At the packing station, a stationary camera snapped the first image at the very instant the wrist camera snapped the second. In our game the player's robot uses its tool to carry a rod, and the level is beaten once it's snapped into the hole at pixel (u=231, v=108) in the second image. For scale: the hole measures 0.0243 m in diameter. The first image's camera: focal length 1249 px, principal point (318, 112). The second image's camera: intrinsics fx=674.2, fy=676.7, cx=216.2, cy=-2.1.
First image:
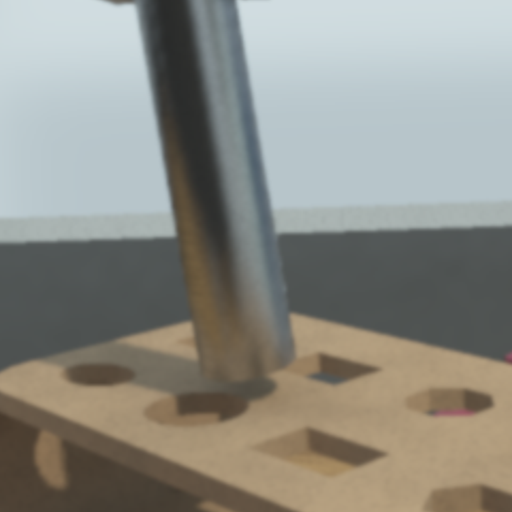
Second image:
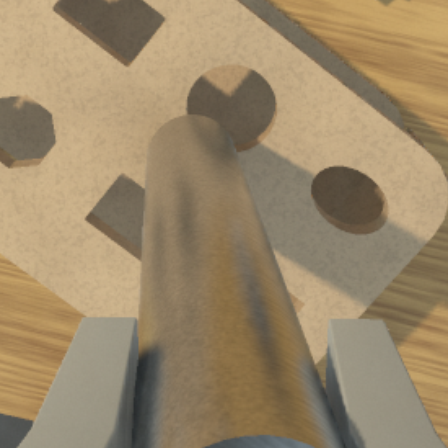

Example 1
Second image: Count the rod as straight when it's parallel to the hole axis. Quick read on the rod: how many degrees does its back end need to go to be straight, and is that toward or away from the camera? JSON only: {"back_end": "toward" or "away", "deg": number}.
{"back_end": "away", "deg": 4}
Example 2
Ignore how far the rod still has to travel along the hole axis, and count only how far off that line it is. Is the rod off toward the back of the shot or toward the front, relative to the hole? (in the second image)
Toward the back
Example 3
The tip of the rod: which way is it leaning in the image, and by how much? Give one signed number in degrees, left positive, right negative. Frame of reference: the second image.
6°
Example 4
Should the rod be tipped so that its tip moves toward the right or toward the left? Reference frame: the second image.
Its tip should move toward the right.
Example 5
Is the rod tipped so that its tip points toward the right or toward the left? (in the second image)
Its tip points toward the left.
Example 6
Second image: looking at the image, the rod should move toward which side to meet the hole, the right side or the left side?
the right side
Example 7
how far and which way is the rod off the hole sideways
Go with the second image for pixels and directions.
9.3 mm left
